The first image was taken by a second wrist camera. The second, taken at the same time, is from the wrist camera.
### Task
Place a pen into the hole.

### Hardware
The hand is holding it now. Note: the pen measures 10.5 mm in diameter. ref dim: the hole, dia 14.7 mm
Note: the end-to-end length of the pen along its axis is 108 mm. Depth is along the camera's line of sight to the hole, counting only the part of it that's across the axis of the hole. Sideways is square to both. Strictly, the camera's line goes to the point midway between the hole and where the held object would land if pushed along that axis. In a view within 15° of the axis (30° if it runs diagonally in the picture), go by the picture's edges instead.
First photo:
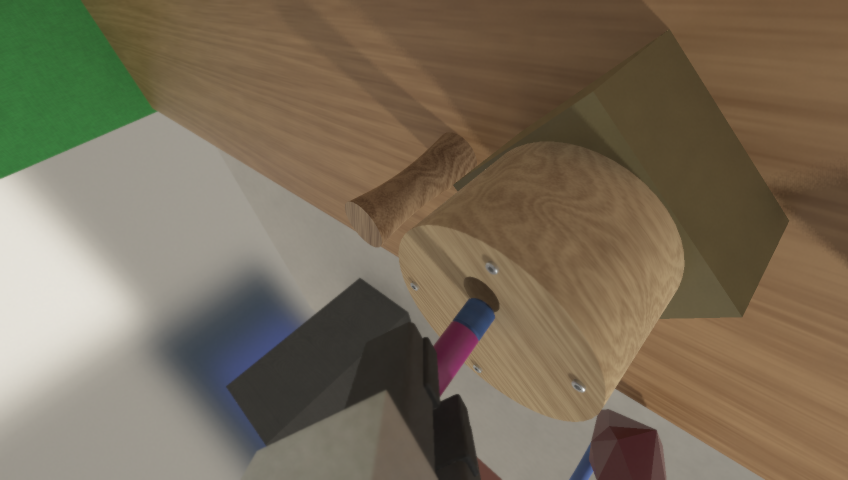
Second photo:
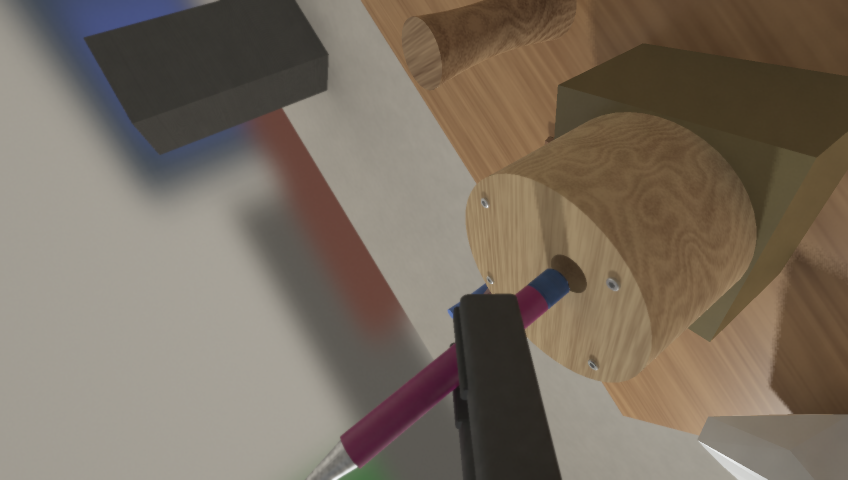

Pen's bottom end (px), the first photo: (482, 307)
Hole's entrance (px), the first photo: (481, 294)
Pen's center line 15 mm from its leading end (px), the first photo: (456, 342)
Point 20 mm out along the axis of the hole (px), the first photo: (439, 337)
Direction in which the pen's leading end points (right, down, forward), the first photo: [0.61, -0.67, 0.42]
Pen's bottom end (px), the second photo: (559, 279)
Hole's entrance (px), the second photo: (568, 273)
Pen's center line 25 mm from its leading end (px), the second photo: (504, 324)
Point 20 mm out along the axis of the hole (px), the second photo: (523, 306)
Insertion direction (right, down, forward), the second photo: [0.81, -0.47, 0.34]
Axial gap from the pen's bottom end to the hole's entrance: 0.7 mm
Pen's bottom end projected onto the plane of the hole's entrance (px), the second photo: (560, 278)
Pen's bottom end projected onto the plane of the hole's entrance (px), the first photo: (484, 305)
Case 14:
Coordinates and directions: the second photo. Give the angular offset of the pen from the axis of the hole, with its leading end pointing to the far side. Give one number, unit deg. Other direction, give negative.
-7
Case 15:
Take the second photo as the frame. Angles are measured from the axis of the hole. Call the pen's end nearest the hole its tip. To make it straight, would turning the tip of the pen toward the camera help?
No
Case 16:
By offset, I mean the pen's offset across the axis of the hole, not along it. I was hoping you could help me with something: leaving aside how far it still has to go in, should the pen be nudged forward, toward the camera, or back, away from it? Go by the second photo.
forward
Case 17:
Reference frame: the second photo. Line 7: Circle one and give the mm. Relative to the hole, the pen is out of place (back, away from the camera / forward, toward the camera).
Back, away from the camera, 5.1 mm
